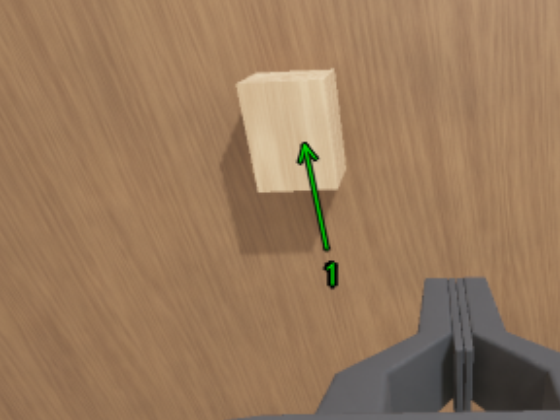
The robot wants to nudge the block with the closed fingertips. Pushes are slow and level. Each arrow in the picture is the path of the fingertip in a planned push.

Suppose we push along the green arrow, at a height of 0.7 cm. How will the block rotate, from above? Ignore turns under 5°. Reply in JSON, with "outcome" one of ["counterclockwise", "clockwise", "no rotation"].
{"outcome": "no rotation"}
